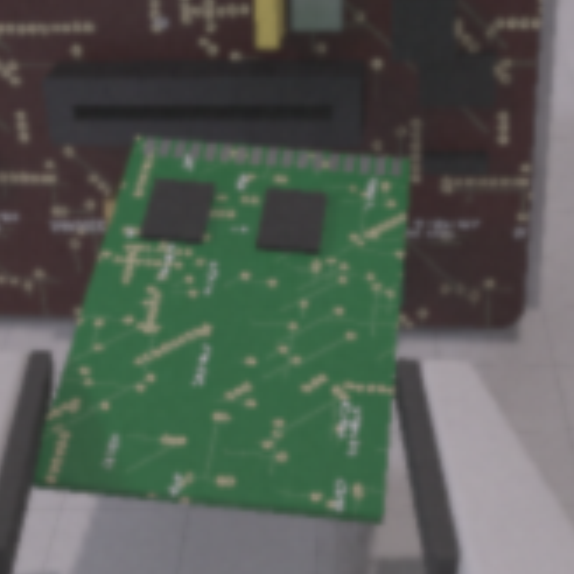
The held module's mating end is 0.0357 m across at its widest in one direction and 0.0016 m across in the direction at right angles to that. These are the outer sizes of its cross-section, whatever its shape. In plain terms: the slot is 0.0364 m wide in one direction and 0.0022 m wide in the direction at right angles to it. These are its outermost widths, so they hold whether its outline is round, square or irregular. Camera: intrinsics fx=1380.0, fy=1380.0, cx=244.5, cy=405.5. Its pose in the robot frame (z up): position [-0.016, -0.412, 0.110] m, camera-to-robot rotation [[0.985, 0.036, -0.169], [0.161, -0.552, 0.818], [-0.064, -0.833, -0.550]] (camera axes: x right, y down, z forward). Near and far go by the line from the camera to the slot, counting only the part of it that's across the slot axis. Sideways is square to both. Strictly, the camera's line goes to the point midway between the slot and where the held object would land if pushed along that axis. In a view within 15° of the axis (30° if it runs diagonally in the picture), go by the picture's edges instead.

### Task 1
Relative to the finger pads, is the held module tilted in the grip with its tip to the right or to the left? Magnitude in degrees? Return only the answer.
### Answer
7.1° right
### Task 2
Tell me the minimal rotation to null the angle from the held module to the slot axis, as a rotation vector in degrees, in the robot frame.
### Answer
[-11, 0, -1]
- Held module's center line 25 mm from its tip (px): (248, 274)
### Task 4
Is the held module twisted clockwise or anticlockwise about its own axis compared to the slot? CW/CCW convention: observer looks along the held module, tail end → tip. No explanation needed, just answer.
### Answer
Clockwise
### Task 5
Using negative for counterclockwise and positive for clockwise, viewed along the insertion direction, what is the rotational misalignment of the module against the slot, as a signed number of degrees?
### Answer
+5.9°
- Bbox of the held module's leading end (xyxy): [137, 136, 410, 169]
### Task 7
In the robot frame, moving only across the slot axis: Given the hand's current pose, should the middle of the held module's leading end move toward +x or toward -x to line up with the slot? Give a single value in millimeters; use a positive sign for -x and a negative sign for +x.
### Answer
11.3
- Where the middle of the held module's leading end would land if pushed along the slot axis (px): (283, 123)
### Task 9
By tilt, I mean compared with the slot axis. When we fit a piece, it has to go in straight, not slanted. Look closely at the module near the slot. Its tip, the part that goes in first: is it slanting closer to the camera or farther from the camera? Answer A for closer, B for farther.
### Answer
A
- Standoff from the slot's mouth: 9.9 mm
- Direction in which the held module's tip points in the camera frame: [0.13, -0.70, 0.70]
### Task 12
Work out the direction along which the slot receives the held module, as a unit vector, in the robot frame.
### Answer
[0.00, 1.00, 0.00]
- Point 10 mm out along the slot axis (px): (186, 141)
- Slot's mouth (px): (200, 112)
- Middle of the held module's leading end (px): (272, 152)
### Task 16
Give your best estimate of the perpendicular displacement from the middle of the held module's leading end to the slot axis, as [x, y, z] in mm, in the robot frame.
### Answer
[-11.3, 0.0, 1.6]
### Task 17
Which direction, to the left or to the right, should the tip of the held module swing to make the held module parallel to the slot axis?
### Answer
Right
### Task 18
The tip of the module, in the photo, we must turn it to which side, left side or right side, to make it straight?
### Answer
right
